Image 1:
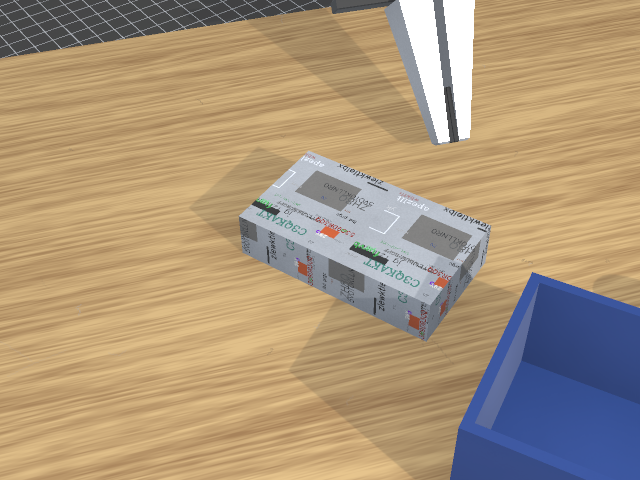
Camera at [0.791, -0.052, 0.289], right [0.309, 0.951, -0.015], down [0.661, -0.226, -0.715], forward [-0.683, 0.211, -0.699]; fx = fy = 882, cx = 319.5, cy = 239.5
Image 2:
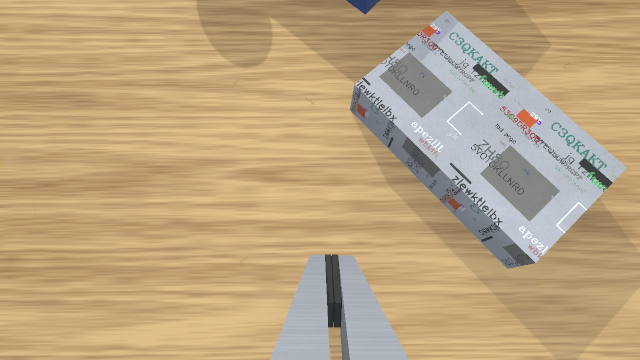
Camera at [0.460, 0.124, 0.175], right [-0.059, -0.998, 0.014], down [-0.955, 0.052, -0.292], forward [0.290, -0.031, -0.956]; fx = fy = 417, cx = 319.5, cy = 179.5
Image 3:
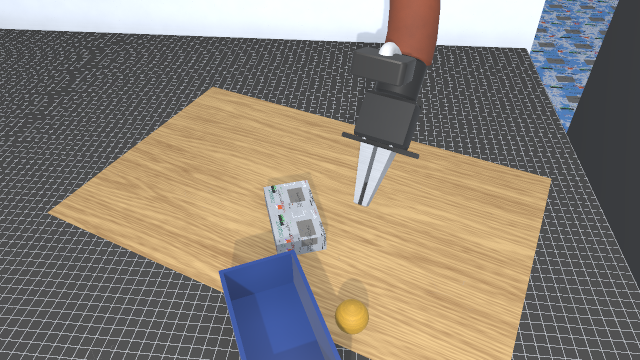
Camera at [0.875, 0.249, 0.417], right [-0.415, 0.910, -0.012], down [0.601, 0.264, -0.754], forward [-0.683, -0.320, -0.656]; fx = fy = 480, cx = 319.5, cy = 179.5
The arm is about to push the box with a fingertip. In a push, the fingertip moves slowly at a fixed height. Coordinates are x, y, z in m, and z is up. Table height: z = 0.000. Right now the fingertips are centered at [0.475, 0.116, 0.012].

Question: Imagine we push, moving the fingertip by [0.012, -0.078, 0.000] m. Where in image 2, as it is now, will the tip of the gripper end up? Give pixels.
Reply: [525, 224]

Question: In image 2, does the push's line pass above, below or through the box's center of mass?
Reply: Below it

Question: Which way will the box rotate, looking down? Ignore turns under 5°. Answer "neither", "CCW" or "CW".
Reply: CCW
